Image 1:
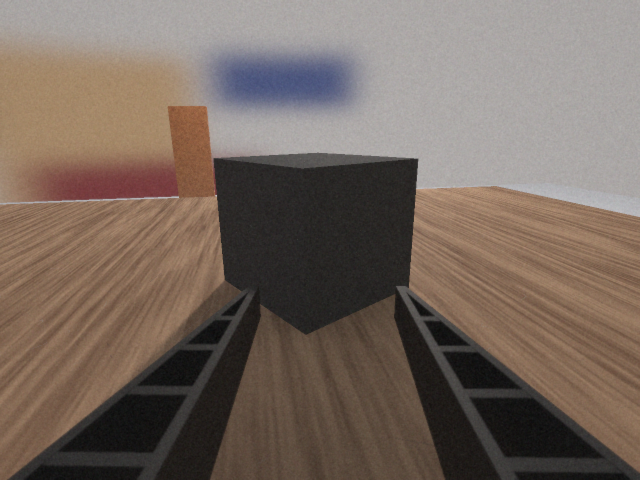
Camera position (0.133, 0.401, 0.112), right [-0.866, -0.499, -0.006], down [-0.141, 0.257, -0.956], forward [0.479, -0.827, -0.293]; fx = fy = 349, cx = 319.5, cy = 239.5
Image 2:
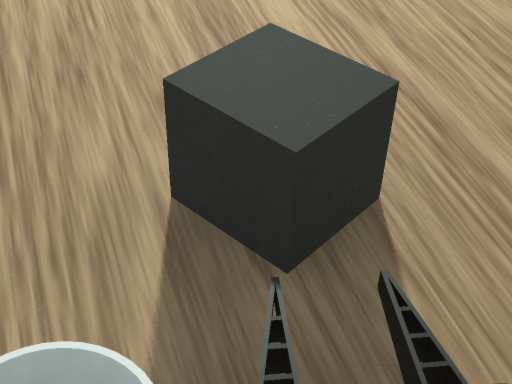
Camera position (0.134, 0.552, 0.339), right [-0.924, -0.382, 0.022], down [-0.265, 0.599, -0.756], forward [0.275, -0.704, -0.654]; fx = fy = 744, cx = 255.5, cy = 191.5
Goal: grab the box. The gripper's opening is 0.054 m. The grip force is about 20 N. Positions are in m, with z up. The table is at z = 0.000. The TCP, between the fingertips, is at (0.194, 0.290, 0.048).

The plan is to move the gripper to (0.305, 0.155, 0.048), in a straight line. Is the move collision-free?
No

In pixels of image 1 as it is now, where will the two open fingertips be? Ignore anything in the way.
(259, 210) and (321, 210)

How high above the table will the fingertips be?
0.048 m

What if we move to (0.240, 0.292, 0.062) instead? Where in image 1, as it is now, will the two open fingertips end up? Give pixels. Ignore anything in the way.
(175, 251) and (295, 251)

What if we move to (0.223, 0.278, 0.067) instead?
(223, 238) and (342, 238)
